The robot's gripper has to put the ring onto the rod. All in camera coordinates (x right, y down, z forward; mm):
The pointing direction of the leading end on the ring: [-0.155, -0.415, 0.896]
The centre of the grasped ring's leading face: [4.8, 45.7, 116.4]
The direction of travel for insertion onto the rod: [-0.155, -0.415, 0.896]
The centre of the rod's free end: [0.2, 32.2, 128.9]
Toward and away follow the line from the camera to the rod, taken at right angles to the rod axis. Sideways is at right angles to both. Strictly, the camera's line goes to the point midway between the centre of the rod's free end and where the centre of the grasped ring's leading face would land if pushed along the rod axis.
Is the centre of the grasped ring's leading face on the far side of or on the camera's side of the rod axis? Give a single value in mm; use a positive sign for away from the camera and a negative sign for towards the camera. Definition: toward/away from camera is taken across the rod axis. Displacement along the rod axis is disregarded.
+7.2

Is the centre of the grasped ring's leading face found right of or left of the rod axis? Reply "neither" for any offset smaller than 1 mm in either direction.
neither

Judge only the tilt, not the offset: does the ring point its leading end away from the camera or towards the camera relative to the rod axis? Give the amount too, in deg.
0°

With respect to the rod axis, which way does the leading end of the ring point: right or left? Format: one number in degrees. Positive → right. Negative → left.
0
